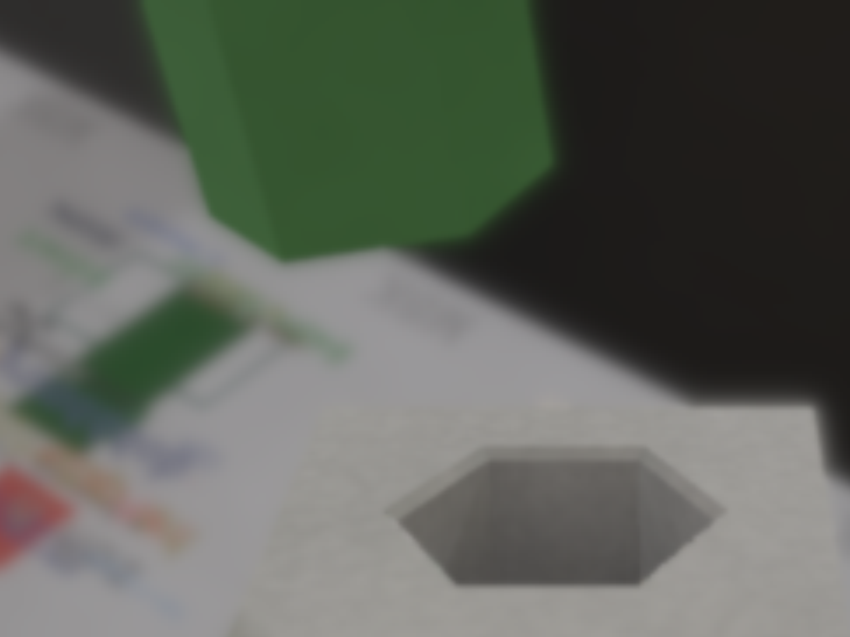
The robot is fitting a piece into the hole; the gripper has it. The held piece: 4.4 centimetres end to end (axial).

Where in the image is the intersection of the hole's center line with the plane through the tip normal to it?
(538, 193)
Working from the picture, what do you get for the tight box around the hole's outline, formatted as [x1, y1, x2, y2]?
[402, 450, 705, 580]
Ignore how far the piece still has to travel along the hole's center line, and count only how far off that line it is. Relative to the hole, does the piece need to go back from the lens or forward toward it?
Forward toward the lens, 0.9 mm.
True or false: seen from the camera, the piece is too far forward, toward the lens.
False
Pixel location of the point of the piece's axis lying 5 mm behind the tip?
(343, 31)
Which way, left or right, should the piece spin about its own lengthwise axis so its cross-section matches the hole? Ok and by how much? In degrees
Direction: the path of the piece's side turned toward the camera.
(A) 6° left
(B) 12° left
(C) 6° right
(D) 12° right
A
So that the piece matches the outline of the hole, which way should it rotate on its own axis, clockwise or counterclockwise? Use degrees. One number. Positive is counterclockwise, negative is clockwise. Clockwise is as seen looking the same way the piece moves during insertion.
-6
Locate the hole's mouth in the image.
(555, 510)
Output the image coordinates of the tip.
(381, 191)
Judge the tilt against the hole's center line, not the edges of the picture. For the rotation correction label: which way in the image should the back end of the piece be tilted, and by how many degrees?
Right, 7°
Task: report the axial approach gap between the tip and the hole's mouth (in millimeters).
11.7
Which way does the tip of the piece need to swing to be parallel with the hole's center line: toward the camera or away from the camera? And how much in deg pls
3° toward
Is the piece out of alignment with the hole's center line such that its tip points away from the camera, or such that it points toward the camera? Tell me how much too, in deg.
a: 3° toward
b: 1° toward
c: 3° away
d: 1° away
c
